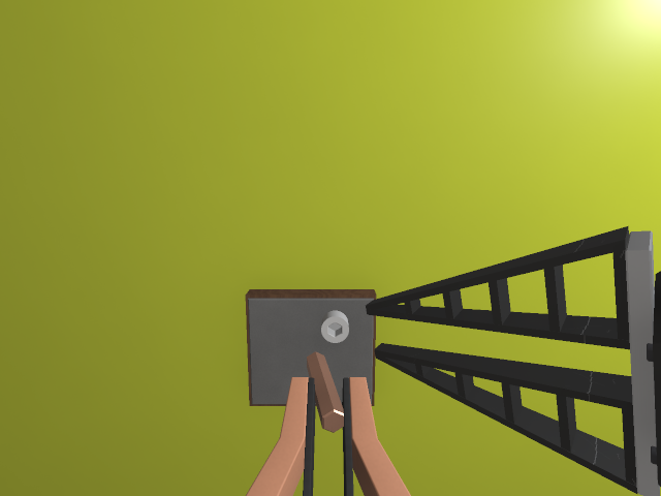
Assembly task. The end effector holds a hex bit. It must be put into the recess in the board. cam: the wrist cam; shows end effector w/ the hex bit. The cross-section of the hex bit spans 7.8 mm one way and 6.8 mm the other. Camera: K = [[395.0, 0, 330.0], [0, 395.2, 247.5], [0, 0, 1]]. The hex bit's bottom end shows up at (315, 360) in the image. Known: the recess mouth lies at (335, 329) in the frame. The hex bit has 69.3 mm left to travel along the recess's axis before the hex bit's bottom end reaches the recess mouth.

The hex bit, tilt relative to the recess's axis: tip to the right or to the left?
Left
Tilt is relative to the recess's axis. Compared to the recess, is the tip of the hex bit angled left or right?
Left.
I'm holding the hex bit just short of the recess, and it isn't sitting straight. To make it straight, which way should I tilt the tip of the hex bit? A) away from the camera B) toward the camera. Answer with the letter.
A
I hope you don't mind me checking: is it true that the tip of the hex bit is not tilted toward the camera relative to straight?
No
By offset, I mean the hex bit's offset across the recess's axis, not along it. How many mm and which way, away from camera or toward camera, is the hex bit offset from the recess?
14.4 mm toward the camera.
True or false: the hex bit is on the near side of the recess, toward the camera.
True
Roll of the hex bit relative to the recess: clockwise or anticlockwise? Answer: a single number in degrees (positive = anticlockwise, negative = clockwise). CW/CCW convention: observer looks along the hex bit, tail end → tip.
0
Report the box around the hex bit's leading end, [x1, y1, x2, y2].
[307, 352, 322, 368]
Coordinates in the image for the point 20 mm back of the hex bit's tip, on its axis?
(324, 389)
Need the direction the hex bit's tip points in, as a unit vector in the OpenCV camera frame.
[-0.19, -0.22, 0.96]
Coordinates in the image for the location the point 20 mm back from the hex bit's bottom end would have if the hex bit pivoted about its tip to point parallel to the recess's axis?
(312, 387)
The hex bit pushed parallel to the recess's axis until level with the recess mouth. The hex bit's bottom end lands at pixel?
(320, 304)
